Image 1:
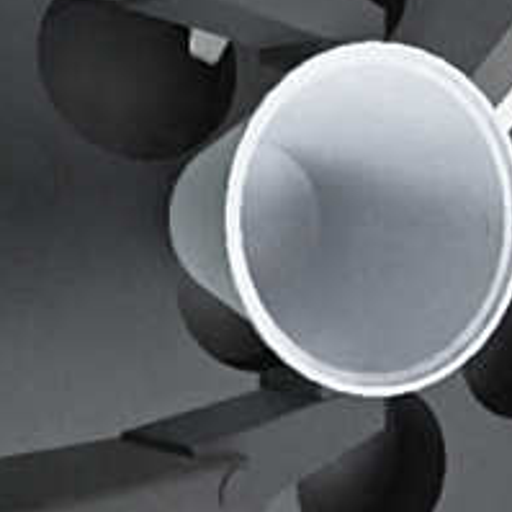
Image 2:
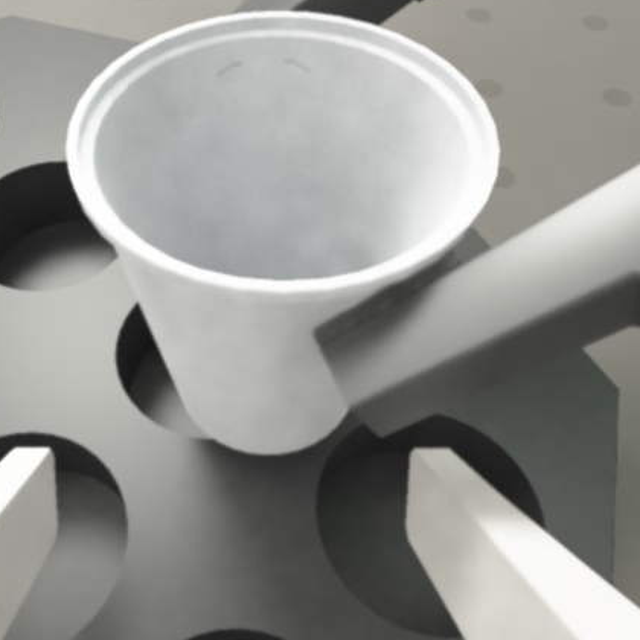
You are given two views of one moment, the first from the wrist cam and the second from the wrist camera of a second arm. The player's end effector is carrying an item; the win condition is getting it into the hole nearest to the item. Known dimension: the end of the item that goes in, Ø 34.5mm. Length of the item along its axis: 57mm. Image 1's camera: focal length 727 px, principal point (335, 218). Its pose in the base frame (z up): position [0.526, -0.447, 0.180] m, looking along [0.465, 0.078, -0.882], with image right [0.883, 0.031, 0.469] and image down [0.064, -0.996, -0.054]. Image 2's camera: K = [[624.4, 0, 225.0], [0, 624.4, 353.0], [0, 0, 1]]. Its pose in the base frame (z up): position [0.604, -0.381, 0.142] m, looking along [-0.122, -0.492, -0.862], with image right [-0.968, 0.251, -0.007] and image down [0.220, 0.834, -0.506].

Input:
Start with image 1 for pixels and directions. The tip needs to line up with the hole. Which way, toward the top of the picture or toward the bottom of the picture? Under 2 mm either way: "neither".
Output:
down

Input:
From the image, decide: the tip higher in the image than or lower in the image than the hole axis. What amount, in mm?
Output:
13.3 mm higher

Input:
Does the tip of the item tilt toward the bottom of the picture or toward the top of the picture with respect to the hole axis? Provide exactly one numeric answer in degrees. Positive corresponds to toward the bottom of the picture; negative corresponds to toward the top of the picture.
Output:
-3

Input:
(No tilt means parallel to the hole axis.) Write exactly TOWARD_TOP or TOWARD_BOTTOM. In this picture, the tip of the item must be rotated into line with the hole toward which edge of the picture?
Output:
TOWARD_BOTTOM

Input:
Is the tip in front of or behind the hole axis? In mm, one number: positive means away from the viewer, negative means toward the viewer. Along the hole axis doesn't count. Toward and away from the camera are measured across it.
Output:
-6.6

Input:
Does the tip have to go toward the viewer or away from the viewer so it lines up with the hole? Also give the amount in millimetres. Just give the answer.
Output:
6.6 mm away
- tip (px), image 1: (249, 218)
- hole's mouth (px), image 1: (266, 279)
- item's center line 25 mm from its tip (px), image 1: (299, 218)
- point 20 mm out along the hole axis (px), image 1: (304, 280)
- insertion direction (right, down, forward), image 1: [-0.47, 0.05, 0.88]
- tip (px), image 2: (265, 372)
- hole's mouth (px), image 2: (212, 347)
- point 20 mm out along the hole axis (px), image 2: (210, 292)
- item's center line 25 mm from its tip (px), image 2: (270, 291)
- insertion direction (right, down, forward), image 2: [0.01, 0.51, 0.86]
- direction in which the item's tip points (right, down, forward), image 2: [0.03, 0.55, 0.84]
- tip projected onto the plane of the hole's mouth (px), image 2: (264, 390)
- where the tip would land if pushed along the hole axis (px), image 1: (236, 220)

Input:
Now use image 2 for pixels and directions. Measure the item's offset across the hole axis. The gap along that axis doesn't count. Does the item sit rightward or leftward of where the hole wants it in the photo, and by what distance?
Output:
Rightward, 10.9 mm

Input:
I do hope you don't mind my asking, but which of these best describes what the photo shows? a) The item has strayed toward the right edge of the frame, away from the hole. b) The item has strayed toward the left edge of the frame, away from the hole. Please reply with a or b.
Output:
a
